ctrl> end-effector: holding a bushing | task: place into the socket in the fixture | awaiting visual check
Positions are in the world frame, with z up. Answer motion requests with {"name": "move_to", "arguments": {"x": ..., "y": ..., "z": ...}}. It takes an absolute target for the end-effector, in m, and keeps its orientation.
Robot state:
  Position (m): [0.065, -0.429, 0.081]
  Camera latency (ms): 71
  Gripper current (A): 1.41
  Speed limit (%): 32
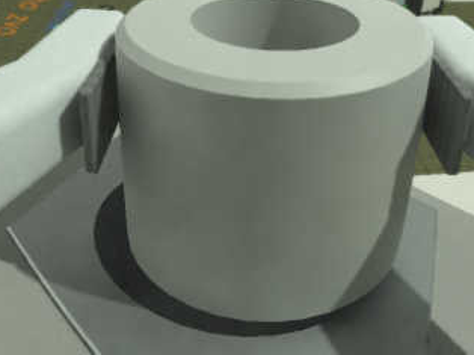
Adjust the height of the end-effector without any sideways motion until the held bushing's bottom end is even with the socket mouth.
{"name": "move_to", "arguments": {"x": 0.065, "y": -0.429, "z": 0.079}}

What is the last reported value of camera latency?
71 ms
